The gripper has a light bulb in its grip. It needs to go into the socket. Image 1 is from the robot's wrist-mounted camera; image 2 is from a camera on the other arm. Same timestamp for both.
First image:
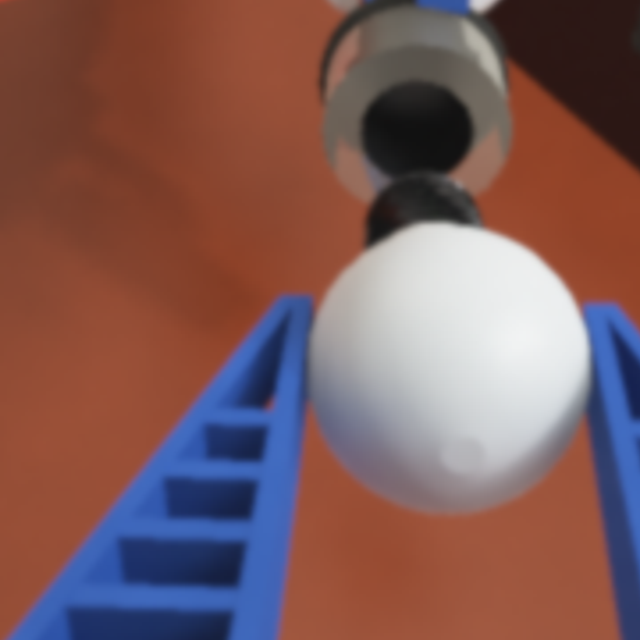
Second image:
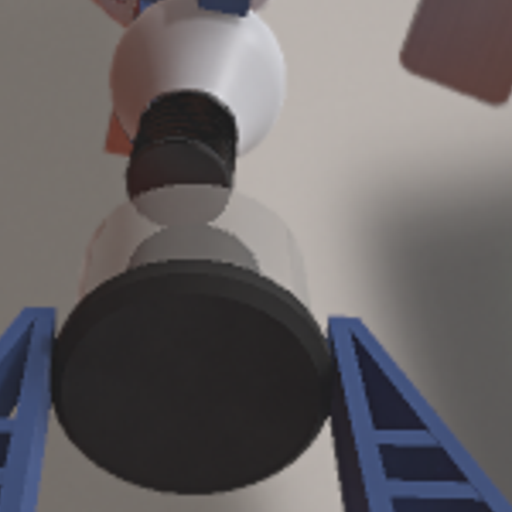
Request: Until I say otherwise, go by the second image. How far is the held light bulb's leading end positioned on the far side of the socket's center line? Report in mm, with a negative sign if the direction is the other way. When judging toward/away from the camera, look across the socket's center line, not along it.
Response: -0.6
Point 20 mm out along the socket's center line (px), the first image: (420, 193)
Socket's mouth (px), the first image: (417, 133)
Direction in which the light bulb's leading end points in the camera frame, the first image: [-0.07, -0.40, 0.92]
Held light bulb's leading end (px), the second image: (178, 187)

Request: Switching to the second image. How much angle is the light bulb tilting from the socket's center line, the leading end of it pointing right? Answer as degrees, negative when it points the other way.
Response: -4

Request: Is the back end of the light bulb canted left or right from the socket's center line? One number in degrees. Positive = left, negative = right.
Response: -4
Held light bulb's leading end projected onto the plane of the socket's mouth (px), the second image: (173, 276)
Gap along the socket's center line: 24.1 mm
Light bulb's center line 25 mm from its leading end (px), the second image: (192, 111)
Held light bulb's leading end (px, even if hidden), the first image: (421, 223)
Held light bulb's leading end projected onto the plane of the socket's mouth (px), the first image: (417, 148)
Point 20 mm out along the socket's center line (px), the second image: (194, 205)
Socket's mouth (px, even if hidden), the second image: (193, 281)

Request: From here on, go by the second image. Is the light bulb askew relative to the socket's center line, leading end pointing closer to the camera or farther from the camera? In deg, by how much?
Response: 2° farther
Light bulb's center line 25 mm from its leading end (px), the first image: (438, 314)
